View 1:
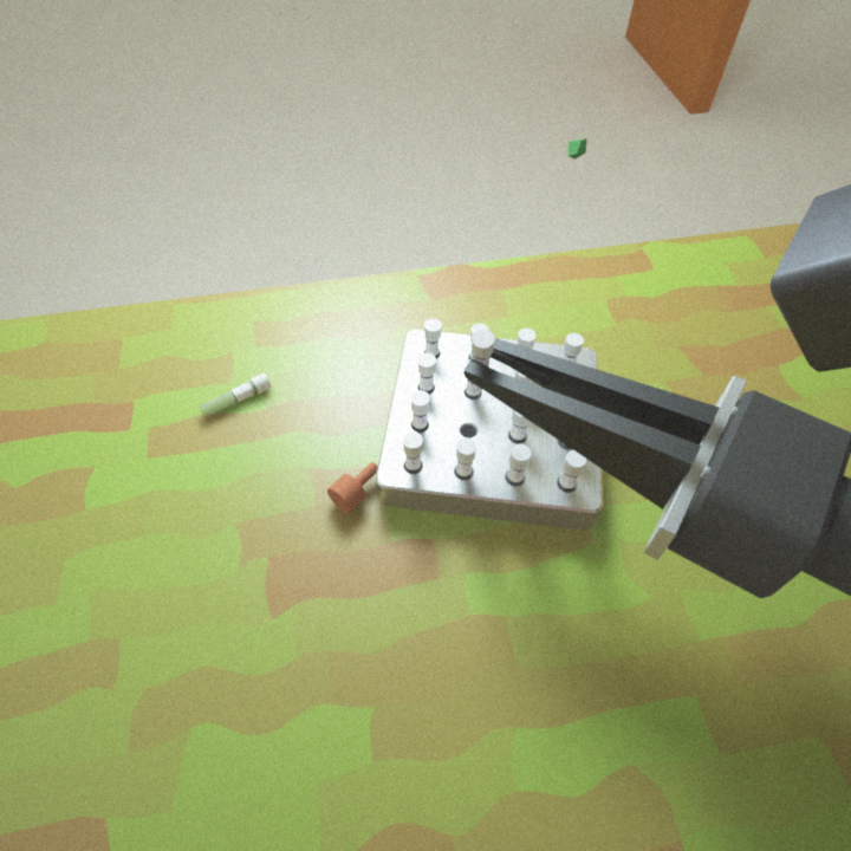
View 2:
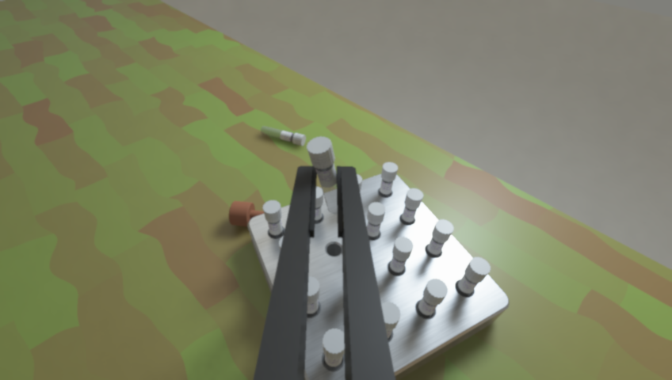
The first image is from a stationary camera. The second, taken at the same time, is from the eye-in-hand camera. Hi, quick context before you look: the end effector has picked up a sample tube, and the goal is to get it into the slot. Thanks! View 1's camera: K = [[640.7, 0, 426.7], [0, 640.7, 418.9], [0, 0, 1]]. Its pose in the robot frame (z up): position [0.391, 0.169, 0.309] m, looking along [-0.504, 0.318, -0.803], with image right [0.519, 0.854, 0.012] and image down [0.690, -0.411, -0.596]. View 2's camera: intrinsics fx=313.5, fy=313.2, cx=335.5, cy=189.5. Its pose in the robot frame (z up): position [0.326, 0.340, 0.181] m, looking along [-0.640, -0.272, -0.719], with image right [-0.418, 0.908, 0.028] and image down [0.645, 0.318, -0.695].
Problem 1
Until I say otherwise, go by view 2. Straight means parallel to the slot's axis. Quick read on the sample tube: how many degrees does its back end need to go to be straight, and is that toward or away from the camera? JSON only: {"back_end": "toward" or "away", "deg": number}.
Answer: {"back_end": "away", "deg": 4}
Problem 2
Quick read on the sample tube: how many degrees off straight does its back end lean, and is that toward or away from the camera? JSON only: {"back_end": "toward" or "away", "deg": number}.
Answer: {"back_end": "toward", "deg": 4}
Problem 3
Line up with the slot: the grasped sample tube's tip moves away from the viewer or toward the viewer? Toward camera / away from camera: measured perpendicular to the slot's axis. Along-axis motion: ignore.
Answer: Away
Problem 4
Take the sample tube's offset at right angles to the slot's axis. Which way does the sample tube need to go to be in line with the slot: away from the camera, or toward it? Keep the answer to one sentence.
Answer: It needs to go away from the camera.
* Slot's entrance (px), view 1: [468, 430]
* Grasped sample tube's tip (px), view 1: [479, 384]
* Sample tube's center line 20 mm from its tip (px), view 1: [480, 364]
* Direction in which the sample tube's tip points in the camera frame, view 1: [0.03, 0.43, 0.90]
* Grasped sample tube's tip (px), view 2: [335, 208]
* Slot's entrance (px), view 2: [334, 249]
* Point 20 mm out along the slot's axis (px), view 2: [334, 229]
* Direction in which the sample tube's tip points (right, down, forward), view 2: [0.16, 0.63, 0.76]
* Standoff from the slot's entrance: 42 mm
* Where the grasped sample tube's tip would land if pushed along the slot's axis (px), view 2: [333, 253]
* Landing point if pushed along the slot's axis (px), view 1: [473, 433]
